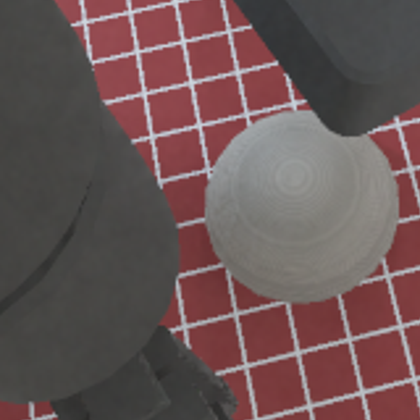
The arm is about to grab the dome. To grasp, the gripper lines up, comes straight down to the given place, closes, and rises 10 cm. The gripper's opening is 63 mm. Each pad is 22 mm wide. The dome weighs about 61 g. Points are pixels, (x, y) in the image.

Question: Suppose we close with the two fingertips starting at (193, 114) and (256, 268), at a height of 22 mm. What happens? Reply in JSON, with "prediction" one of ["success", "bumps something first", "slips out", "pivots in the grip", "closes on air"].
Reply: {"prediction": "bumps something first"}
